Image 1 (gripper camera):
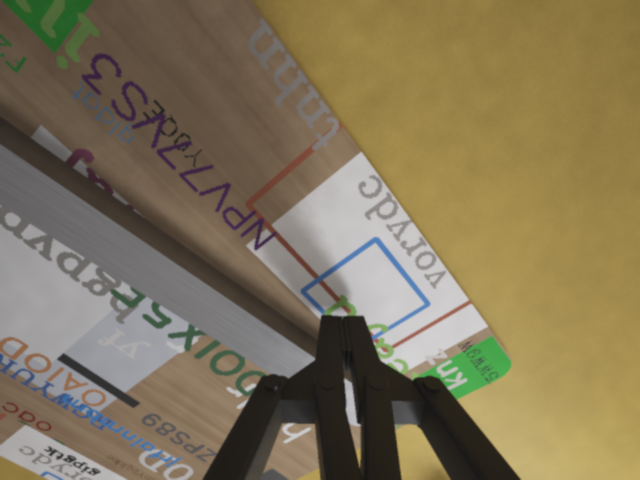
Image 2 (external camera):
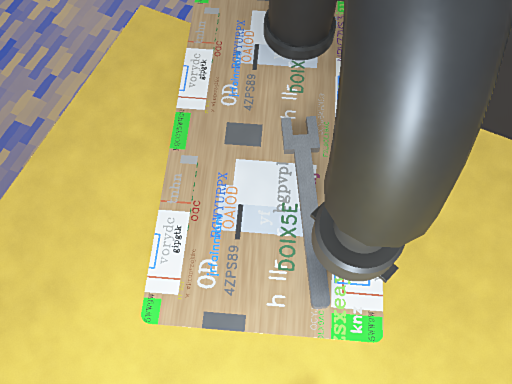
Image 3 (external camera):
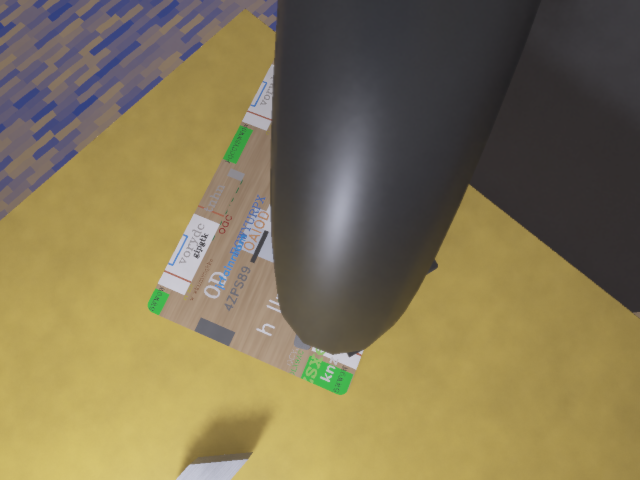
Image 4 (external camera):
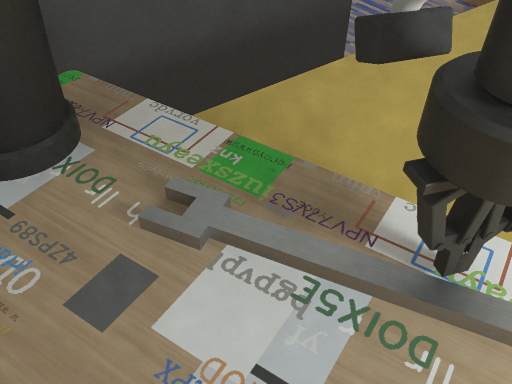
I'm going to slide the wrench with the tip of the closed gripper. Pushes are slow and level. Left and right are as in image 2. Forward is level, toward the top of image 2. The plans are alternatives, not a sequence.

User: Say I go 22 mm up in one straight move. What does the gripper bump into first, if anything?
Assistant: Nothing

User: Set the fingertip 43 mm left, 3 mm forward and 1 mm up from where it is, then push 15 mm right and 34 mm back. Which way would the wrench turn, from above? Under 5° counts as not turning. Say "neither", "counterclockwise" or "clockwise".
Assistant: neither

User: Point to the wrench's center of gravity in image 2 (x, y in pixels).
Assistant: [307, 197]

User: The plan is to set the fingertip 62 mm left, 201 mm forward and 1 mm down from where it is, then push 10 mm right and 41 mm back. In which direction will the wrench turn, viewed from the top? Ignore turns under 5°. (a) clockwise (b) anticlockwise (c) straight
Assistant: c

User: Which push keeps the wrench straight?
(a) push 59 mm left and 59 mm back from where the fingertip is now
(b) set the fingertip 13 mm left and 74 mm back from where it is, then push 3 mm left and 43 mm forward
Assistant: (b)

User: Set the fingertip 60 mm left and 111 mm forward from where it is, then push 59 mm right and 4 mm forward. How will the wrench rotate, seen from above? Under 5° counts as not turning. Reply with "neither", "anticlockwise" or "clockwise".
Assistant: clockwise

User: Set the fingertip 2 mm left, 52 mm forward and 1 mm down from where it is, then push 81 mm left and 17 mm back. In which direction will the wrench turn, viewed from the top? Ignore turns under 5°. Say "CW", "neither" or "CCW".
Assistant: CW

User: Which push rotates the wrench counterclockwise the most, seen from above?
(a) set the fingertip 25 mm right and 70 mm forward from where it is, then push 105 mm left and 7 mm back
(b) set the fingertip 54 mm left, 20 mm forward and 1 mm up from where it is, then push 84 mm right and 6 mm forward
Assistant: (b)

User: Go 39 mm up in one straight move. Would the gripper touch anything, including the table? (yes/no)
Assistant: no

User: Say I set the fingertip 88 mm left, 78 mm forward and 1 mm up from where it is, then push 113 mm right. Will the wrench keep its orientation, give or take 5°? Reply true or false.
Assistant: false

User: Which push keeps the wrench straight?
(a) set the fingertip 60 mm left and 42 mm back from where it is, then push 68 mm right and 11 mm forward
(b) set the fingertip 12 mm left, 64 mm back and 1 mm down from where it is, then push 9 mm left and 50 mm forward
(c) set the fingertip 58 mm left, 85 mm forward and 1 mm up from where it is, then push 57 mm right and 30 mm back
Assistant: (b)
